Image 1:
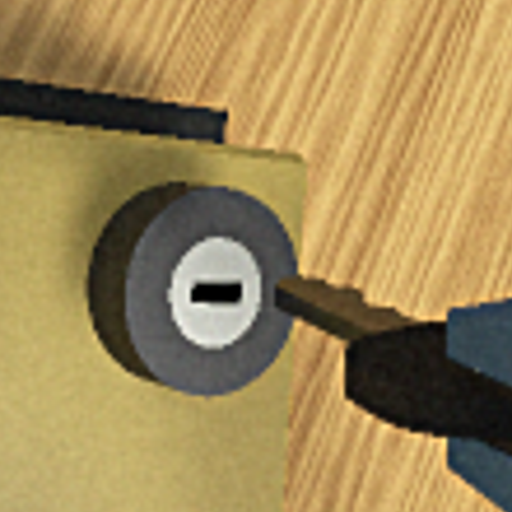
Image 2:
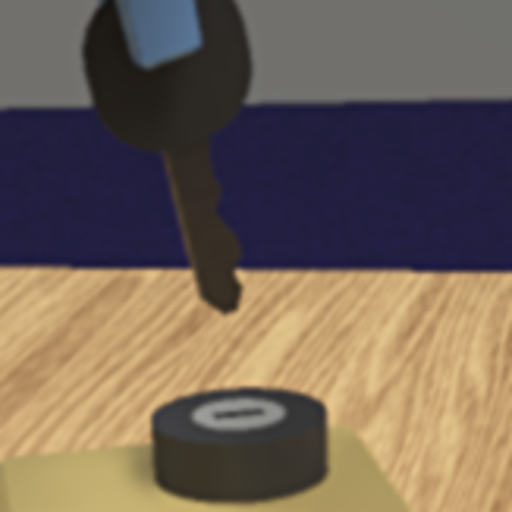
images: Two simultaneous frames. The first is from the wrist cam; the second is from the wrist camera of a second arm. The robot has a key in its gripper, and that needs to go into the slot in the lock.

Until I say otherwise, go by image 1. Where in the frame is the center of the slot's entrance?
[216, 292]

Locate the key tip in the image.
[291, 286]

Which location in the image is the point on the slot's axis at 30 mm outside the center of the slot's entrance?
[395, 328]

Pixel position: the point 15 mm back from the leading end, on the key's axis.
[360, 318]

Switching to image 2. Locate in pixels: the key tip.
[228, 310]

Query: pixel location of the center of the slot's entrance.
[238, 414]

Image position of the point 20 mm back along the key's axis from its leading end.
[195, 173]

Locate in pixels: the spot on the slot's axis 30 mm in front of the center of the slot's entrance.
[229, 198]

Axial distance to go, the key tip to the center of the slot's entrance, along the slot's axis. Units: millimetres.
14.1 mm

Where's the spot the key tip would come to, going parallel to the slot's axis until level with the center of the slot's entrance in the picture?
[232, 409]

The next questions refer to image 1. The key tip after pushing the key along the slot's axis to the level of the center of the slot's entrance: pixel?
[215, 272]

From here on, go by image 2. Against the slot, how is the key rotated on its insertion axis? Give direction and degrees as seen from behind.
Anticlockwise 10°

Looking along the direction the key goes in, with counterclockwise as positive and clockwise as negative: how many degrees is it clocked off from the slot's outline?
10°

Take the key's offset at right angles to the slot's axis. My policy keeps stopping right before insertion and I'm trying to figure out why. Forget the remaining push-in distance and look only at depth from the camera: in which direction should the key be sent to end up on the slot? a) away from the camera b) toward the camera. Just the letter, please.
b

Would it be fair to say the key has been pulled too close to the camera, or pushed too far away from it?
pushed

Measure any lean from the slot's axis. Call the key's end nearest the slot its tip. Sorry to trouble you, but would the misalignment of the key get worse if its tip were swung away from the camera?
Yes

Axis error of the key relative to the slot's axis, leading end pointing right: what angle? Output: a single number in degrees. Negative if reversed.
11

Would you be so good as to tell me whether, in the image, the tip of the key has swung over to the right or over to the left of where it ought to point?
It has swung 11° over to the right.
